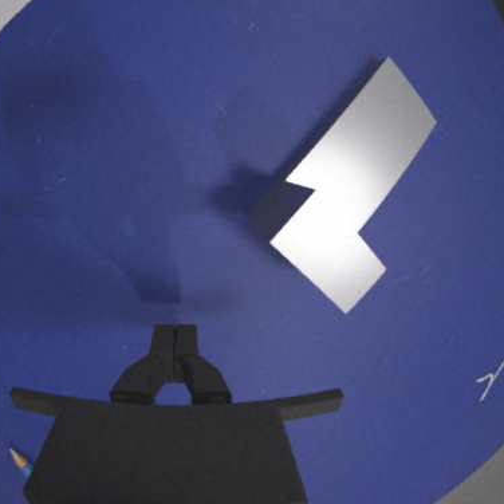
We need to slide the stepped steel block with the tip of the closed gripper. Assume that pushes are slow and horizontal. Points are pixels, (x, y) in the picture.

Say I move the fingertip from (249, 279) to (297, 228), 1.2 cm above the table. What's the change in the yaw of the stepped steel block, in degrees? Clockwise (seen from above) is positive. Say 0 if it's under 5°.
0
